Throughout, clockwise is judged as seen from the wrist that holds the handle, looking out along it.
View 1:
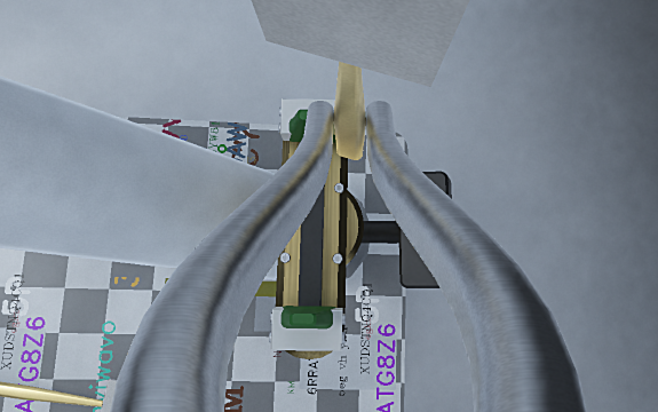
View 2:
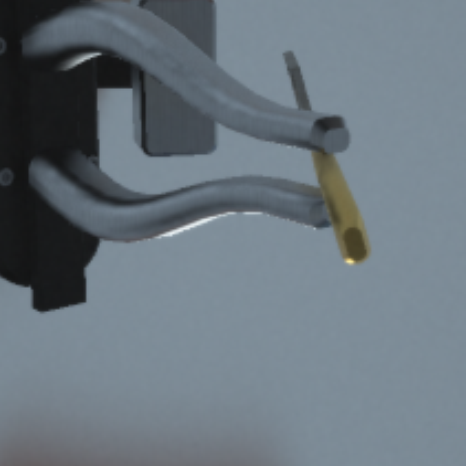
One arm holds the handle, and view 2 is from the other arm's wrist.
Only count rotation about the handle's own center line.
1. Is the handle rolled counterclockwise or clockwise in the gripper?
clockwise

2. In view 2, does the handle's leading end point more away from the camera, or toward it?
toward

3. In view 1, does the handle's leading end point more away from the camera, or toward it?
away

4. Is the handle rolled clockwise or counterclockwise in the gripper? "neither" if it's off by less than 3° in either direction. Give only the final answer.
clockwise
